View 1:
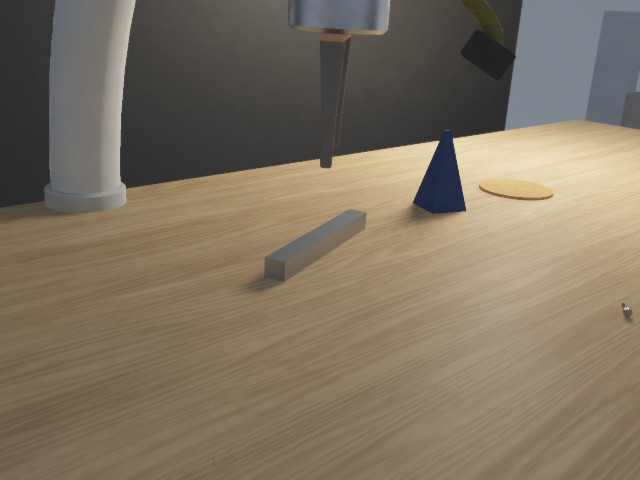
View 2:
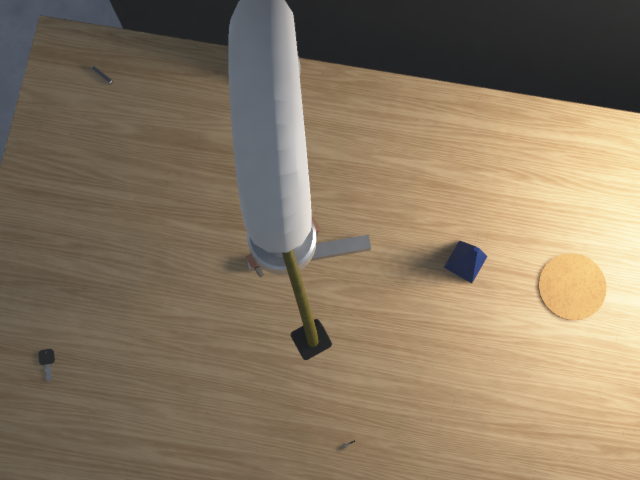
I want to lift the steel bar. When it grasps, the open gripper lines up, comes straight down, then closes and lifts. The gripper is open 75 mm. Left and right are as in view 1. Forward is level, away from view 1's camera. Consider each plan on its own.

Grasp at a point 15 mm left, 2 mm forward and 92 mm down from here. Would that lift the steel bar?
No

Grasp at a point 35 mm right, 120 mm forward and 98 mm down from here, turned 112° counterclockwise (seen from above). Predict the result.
A finger catches its edge, and pushes it aside.

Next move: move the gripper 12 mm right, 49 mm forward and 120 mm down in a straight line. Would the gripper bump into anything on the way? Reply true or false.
true

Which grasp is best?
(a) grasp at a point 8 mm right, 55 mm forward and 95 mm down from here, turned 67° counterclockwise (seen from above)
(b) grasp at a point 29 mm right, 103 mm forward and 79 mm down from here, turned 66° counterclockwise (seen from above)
(a)

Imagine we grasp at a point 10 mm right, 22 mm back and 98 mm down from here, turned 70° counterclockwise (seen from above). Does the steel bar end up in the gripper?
No

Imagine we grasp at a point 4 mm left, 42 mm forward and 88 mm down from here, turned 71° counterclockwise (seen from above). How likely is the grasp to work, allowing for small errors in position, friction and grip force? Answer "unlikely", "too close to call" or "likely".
too close to call
